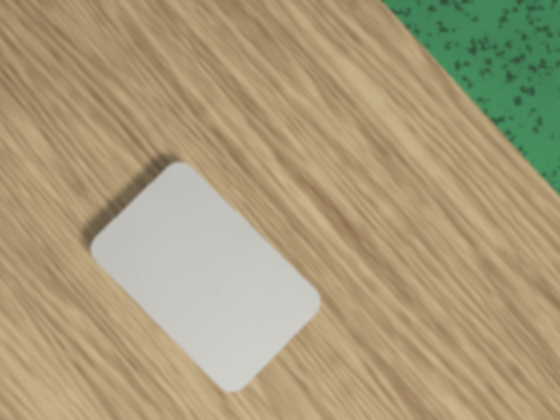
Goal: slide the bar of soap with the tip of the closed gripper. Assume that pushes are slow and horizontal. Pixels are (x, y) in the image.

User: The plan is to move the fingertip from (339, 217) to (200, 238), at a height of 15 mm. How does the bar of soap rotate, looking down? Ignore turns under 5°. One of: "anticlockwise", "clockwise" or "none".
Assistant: anticlockwise

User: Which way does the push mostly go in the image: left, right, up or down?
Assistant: left
